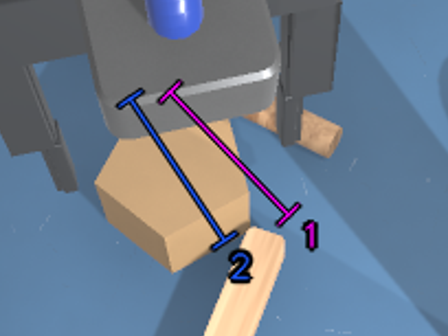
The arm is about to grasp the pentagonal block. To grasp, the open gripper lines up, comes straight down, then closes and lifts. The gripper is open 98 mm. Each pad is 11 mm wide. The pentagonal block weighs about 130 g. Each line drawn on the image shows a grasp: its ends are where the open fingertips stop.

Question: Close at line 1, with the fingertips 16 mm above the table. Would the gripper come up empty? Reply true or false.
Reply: true
